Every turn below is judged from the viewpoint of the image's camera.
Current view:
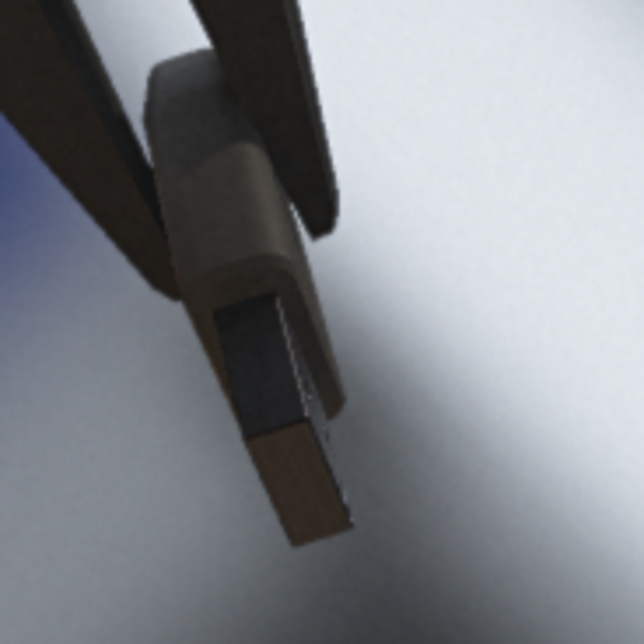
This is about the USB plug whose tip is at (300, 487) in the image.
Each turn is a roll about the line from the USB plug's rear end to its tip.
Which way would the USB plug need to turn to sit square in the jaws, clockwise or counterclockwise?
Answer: counterclockwise
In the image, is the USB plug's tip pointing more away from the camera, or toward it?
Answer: toward
